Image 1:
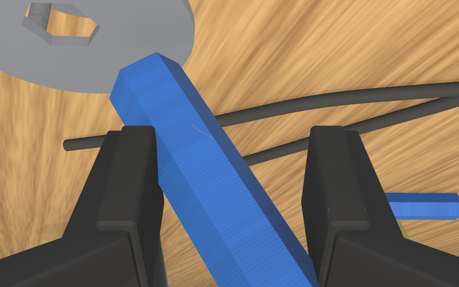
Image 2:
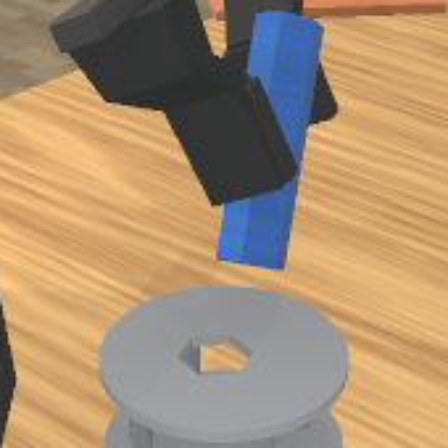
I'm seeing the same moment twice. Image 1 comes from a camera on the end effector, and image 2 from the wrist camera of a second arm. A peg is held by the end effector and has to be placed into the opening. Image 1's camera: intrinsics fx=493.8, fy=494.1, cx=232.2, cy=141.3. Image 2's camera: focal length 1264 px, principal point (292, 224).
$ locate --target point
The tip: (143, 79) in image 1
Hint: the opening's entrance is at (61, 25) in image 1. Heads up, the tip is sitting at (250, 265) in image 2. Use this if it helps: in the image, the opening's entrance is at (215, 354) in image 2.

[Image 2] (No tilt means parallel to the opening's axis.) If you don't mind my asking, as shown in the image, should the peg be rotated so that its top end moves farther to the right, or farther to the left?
Its top end should move 9° farther to the left.
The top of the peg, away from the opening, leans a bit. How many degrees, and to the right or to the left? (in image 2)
9° to the right
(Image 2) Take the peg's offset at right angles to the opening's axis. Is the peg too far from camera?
Yes
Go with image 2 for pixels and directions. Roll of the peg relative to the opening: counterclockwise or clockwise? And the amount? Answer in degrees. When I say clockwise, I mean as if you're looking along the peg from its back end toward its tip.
counterclockwise, 3°
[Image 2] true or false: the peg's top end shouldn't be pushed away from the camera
true
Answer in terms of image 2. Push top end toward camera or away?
toward
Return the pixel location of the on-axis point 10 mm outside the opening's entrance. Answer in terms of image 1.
(53, 65)
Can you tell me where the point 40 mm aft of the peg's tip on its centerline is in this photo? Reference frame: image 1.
(246, 242)
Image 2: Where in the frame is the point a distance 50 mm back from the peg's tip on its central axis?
(286, 47)
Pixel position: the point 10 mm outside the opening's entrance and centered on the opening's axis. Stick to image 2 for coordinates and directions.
(215, 316)
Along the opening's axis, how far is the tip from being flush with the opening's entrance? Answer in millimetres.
12.4 mm
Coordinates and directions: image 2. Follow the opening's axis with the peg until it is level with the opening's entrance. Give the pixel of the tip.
(249, 311)
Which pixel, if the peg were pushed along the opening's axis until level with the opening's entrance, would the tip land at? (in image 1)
(148, 30)
